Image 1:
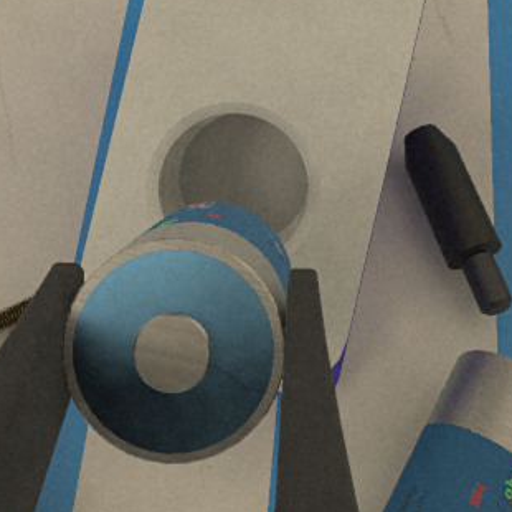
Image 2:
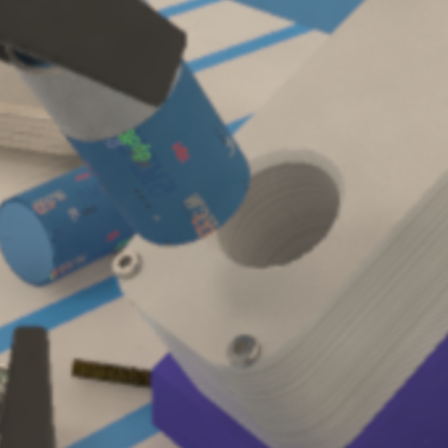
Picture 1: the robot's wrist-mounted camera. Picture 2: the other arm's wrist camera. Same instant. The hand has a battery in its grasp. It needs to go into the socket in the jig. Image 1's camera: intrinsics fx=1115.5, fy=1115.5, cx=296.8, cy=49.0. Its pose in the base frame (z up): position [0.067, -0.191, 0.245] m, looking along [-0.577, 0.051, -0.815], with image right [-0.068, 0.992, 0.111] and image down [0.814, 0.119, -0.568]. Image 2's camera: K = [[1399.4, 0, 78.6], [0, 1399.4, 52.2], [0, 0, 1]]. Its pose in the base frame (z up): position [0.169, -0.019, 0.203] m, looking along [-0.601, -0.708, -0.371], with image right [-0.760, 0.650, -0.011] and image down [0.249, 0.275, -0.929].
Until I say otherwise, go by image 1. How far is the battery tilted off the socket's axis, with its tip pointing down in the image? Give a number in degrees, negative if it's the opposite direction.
0

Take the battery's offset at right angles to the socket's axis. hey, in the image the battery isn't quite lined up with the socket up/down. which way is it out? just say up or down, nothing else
down

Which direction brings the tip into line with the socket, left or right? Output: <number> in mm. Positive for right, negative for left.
+1.7

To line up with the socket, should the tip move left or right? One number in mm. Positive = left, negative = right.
-1.7

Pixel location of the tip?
[212, 283]

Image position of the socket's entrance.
[232, 189]

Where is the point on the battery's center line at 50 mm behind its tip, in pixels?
[173, 351]

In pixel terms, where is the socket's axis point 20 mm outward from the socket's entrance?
[223, 198]

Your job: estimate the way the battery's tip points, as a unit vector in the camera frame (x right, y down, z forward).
[0.01, 0.05, 1.00]

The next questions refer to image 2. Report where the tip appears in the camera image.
[189, 193]

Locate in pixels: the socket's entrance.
[273, 207]

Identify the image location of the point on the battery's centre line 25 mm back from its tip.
[132, 110]

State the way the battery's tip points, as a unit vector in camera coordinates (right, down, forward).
[0.46, 0.67, 0.58]

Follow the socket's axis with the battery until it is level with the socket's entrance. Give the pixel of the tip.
[233, 257]

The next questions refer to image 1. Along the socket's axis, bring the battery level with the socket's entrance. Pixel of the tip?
[222, 264]
